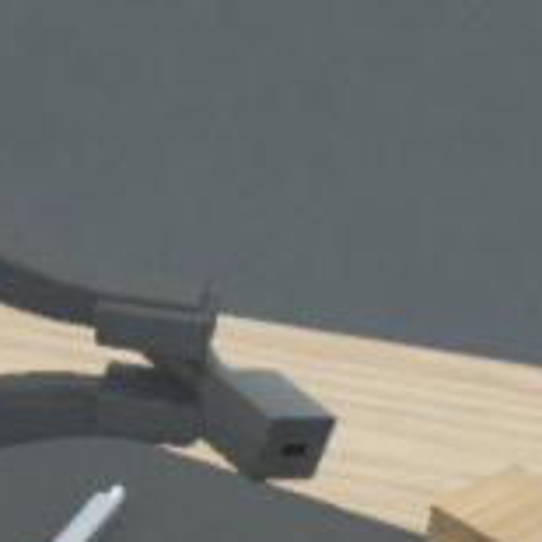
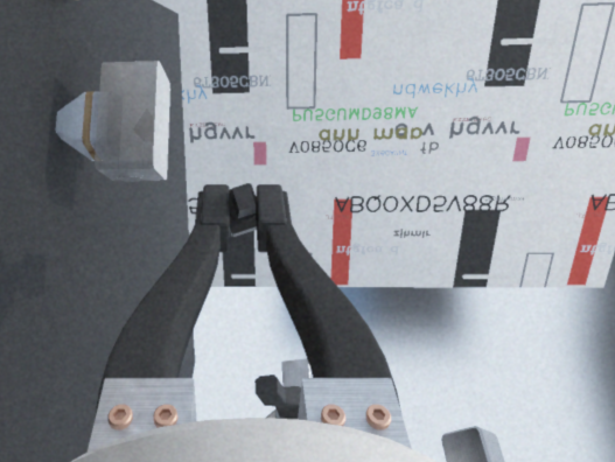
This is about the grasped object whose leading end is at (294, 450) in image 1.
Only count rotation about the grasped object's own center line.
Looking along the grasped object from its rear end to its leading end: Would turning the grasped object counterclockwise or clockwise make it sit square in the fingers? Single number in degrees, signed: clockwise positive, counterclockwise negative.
18.0
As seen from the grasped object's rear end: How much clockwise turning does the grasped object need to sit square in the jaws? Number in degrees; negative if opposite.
18.0
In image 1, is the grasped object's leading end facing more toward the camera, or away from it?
Toward
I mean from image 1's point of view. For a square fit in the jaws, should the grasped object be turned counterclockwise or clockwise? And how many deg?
Counterclockwise, 18.0 deg
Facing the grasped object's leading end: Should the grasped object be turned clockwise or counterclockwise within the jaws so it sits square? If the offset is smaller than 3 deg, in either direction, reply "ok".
Counterclockwise
